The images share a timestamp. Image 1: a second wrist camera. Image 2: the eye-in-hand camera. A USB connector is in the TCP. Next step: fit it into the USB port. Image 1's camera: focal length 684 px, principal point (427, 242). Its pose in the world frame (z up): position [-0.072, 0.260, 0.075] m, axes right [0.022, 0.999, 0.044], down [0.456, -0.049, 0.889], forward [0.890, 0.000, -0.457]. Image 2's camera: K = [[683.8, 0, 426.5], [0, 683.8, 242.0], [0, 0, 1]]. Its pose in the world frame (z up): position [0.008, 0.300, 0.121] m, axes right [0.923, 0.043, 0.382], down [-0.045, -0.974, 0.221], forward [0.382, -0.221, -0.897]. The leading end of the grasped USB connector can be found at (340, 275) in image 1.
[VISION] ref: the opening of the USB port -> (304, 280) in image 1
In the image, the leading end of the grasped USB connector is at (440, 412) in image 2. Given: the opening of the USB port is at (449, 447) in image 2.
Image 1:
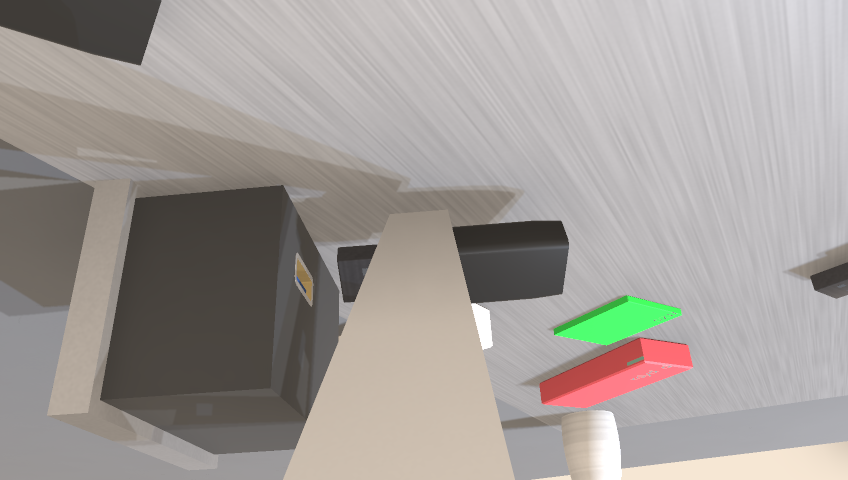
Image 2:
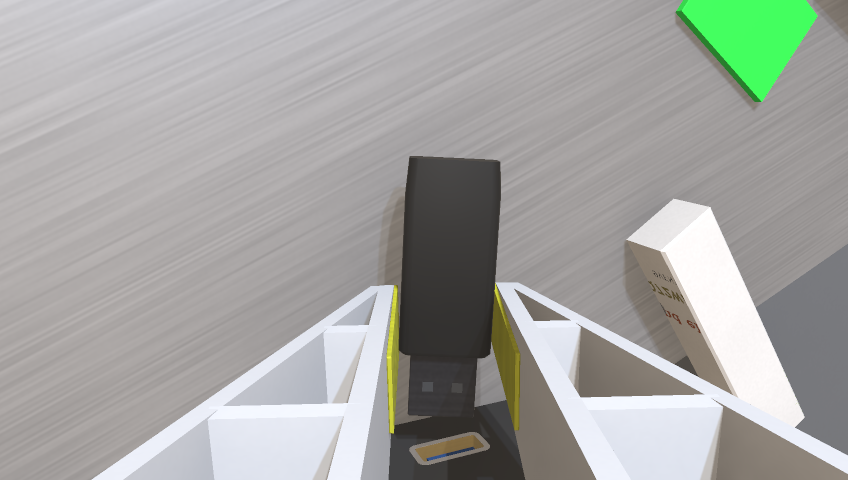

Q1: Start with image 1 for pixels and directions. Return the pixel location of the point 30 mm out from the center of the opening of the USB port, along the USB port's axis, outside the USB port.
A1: (446, 269)

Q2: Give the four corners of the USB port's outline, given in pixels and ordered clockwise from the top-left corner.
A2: (297, 257), (311, 281), (311, 302), (296, 279)

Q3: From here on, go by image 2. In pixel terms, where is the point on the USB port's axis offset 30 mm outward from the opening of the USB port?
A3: (447, 296)

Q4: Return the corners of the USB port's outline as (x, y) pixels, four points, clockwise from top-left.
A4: (414, 448), (473, 434), (485, 446), (424, 462)

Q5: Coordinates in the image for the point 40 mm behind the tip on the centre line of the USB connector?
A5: (452, 195)

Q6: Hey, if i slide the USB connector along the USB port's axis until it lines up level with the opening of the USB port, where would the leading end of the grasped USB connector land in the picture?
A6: (441, 451)

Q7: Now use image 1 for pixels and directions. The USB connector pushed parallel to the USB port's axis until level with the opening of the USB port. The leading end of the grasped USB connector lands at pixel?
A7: (301, 278)

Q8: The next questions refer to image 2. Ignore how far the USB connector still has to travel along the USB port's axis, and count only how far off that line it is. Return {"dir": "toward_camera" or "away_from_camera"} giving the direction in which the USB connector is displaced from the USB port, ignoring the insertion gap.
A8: {"dir": "toward_camera"}

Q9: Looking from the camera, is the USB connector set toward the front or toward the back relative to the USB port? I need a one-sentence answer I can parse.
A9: It is set toward the front.

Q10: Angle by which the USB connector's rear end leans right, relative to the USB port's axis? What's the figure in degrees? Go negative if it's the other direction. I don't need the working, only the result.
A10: 4

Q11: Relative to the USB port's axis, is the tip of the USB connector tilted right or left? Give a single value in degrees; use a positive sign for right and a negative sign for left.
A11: -4

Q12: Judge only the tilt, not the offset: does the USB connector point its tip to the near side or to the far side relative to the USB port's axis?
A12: near side

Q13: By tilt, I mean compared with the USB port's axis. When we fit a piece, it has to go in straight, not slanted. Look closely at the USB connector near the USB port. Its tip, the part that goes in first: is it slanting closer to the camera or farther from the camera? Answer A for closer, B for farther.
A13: A

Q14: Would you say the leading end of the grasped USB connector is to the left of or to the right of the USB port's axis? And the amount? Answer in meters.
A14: left, 0.0016 m

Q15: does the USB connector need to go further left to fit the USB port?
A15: no

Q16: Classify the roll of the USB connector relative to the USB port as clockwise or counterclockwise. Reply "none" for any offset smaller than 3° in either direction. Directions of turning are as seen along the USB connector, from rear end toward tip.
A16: clockwise

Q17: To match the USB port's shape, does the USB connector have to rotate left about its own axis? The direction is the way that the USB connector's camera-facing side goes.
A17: no

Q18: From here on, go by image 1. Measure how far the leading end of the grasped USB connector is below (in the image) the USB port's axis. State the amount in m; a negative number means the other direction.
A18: -0.0004
